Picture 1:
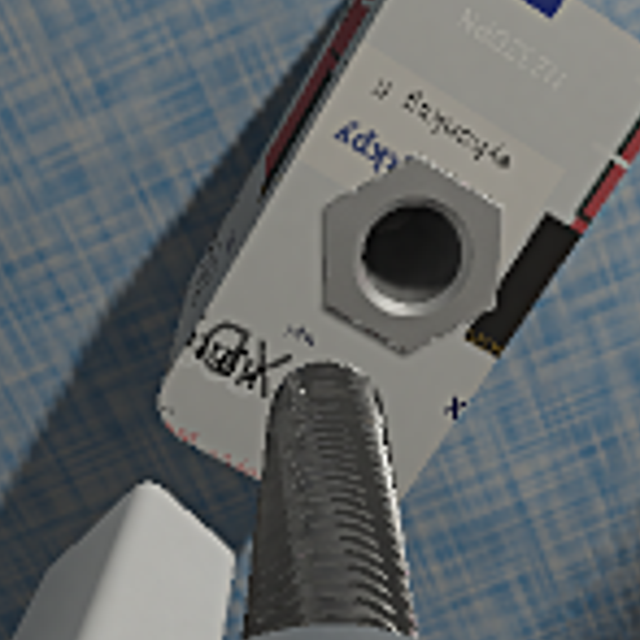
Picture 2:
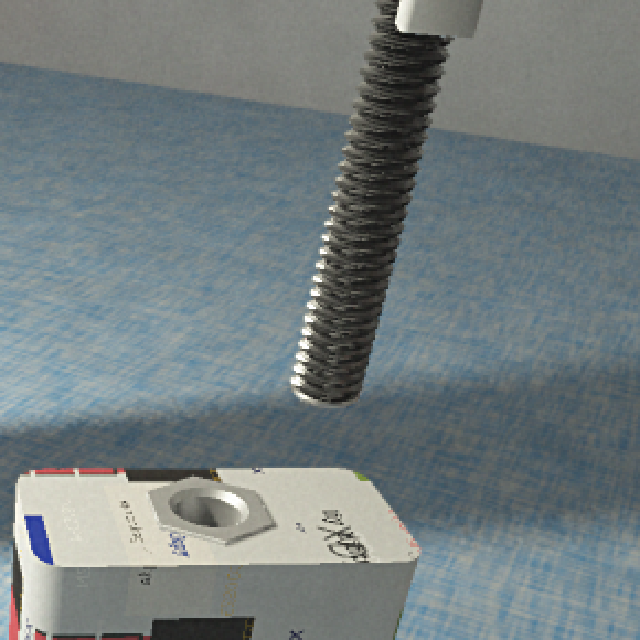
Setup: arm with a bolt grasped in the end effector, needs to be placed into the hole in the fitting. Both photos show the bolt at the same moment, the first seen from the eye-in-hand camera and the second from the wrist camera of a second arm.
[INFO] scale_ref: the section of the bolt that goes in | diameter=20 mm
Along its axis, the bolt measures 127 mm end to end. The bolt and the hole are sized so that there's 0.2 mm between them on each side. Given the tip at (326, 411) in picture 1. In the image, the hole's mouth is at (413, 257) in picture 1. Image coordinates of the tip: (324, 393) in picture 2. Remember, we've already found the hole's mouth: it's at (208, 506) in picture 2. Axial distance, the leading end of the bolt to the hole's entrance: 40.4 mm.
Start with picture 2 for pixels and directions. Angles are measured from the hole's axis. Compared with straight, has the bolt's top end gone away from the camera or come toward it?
Toward

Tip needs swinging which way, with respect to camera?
Toward the camera.

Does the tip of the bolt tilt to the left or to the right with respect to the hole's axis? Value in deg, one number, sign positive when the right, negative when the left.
-1

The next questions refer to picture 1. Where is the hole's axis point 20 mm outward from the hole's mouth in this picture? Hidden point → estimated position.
(425, 281)

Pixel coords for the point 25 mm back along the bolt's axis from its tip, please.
(327, 463)

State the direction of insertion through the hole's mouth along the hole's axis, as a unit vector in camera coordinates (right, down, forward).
[-0.05, -0.39, 0.92]

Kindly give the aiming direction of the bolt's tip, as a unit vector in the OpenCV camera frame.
[-0.01, -0.37, 0.93]

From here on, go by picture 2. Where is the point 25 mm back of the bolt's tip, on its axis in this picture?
(344, 308)

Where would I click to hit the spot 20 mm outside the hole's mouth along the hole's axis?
(218, 447)

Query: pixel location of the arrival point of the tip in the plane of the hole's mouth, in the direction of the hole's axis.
(296, 517)

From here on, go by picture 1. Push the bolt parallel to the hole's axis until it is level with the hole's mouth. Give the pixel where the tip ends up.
(317, 345)
